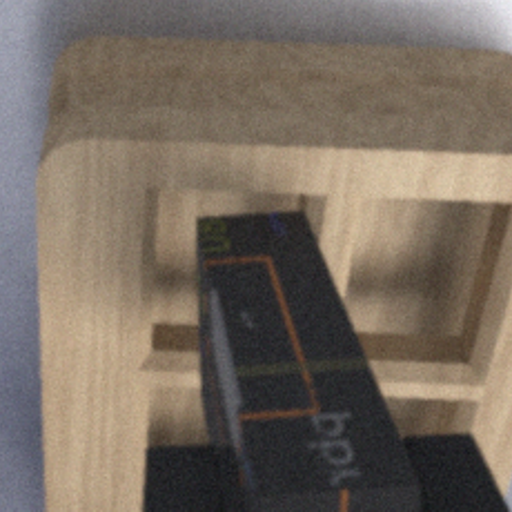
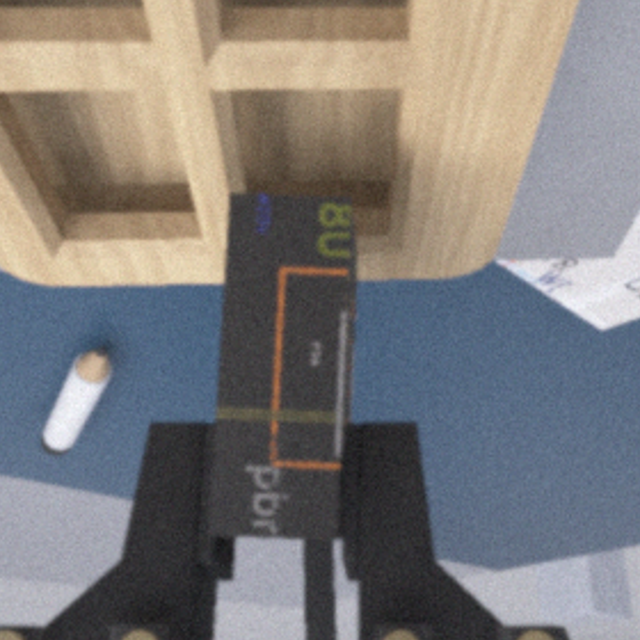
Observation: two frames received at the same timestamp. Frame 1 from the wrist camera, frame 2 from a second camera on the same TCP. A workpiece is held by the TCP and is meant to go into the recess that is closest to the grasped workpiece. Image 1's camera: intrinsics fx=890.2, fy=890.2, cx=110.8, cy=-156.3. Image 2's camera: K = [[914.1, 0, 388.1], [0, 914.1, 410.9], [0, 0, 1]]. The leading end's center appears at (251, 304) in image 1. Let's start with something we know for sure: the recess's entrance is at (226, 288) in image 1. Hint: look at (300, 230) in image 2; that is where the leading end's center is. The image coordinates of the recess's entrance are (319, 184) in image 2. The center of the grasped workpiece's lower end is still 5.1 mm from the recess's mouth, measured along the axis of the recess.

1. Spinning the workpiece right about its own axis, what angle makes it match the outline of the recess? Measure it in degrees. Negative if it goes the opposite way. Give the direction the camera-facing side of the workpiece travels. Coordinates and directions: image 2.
3
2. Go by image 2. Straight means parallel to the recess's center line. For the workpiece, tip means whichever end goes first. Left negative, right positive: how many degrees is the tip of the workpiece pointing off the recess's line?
4°
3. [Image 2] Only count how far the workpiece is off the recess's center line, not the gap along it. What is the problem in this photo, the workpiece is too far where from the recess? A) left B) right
A
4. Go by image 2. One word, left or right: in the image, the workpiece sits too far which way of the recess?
left
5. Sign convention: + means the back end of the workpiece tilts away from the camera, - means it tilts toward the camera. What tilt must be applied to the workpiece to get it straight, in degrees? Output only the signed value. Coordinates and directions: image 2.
-14
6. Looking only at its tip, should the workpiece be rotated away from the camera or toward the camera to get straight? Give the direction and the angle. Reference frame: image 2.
Away from the camera, 14°
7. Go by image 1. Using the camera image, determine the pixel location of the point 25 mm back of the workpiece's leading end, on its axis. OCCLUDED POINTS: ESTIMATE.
(295, 463)
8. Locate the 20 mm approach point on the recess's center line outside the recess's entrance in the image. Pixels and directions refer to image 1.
(239, 428)
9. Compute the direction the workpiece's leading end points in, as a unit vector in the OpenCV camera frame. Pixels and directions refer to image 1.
[-0.04, -0.20, 0.98]
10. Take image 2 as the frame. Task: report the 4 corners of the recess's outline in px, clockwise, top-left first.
(228, 101), (405, 100), (389, 247), (252, 249)
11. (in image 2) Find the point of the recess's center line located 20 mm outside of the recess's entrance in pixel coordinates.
(324, 318)
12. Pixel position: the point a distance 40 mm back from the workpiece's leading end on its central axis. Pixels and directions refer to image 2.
(285, 527)
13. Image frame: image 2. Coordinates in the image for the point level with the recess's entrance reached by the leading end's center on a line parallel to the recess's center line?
(300, 198)
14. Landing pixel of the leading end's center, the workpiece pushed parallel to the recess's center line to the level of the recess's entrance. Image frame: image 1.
(247, 272)
